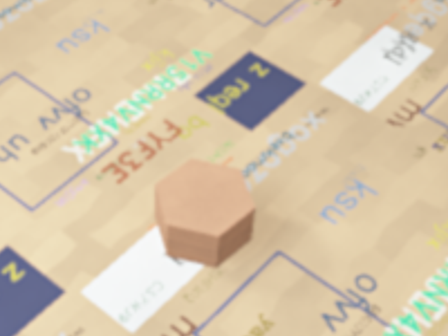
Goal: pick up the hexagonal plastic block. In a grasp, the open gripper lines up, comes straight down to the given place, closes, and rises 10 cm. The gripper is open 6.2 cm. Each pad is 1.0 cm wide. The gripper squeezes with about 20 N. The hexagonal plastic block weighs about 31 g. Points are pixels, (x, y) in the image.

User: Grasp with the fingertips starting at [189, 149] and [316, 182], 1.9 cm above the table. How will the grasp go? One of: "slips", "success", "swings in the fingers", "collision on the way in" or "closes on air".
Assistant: closes on air
